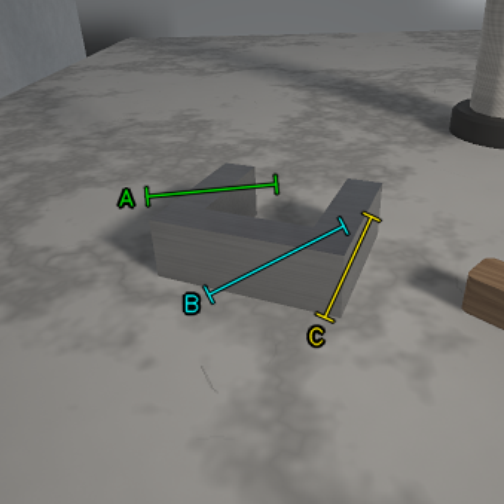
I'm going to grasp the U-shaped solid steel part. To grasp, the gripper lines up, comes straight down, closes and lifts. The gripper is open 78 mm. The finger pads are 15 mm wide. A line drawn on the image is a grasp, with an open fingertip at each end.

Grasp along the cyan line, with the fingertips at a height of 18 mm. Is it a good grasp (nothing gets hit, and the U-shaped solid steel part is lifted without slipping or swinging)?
No
